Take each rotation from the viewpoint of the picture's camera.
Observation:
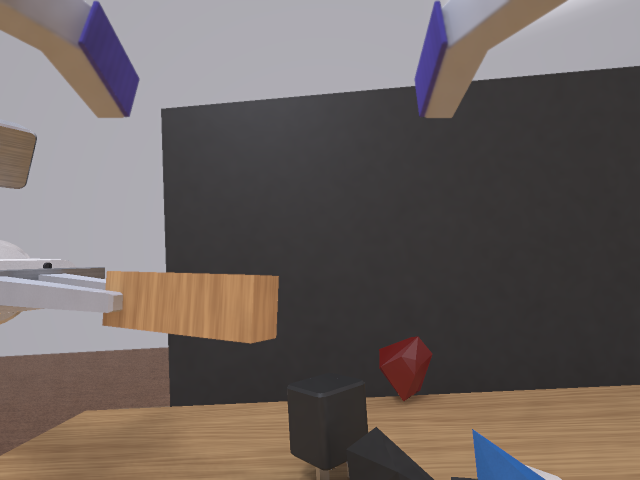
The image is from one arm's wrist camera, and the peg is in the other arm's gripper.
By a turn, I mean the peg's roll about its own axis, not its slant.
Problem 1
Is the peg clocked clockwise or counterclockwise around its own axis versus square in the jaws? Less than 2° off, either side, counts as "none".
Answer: Clockwise
